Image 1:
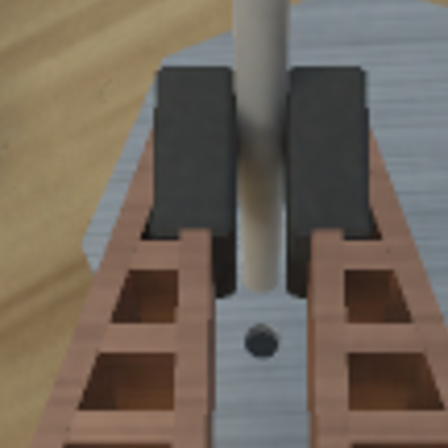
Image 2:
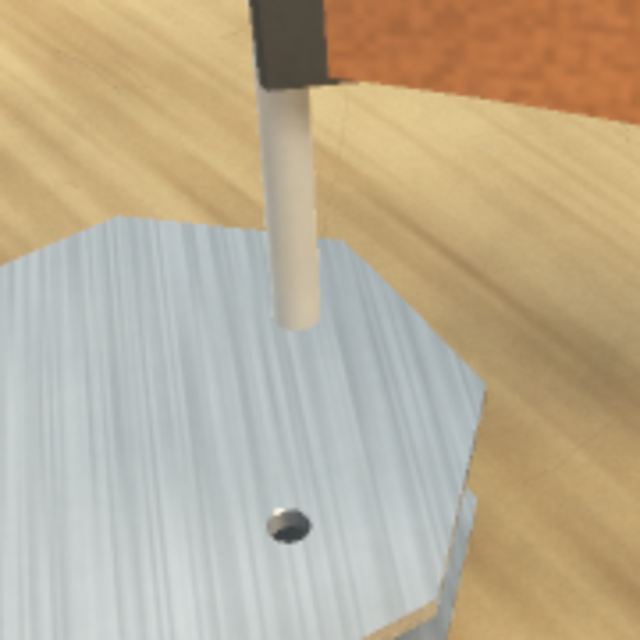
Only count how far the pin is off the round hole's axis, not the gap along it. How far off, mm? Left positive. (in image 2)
-2.3 mm
